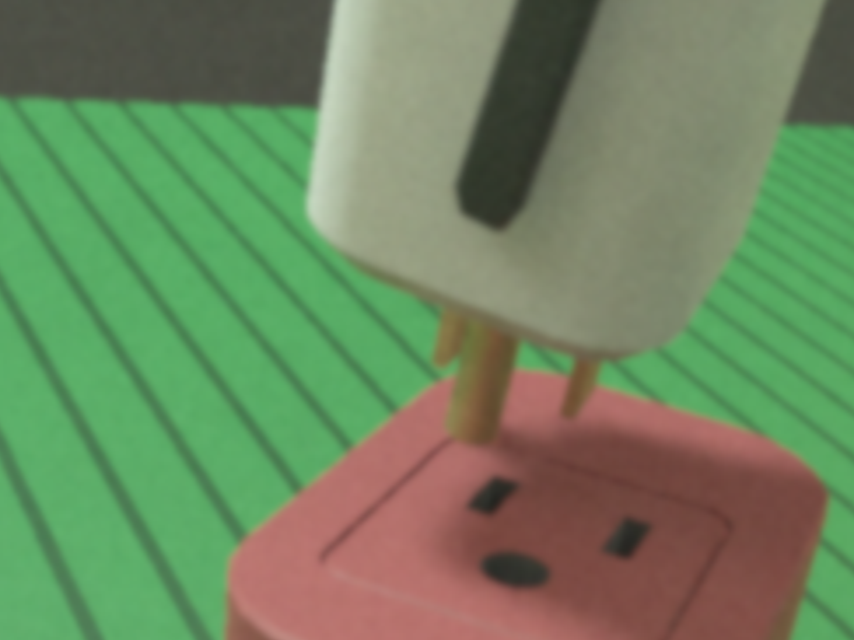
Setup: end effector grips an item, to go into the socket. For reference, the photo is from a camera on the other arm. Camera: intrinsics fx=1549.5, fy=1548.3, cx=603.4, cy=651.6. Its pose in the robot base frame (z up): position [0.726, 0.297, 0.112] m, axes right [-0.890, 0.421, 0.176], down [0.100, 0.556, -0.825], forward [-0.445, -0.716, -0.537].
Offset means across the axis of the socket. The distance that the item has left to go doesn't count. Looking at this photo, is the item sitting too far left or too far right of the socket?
It's sitting too far left.
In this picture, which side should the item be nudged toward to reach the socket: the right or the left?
It should be nudged toward the right.
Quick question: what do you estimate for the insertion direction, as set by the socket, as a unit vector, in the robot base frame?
[0.00, 0.00, -1.00]
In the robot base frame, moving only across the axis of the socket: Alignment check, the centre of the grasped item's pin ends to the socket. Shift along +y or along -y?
+y
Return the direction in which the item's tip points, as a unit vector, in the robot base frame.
[0.02, -0.15, -0.99]
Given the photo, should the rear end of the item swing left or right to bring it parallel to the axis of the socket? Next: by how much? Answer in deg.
5° left
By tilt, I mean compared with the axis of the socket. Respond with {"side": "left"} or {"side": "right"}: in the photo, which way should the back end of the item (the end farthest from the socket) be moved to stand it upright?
{"side": "left"}
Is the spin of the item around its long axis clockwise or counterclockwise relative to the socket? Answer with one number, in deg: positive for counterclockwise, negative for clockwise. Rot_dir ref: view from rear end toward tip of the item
2
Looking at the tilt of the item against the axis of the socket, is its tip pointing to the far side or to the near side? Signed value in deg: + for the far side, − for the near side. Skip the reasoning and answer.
7
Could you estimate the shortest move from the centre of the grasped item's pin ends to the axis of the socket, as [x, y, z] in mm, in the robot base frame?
[1.0, 15.0, 0.0]
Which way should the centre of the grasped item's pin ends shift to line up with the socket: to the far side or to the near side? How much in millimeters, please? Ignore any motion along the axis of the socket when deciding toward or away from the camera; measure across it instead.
13.8 mm to the near side
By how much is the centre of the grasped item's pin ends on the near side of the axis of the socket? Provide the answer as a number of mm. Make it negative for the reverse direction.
-13.8
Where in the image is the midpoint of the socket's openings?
(539, 540)
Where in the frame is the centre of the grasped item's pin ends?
(493, 404)
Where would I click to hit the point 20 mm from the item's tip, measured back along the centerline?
(544, 202)
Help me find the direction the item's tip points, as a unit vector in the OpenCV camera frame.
[-0.25, 0.73, 0.63]
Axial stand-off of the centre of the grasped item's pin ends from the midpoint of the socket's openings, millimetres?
5.4 mm
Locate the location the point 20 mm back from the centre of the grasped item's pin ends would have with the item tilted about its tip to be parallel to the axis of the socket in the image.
(526, 186)
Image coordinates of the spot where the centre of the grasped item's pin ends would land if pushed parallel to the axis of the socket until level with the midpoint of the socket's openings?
(485, 457)
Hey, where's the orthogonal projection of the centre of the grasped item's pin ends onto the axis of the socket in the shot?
(549, 484)
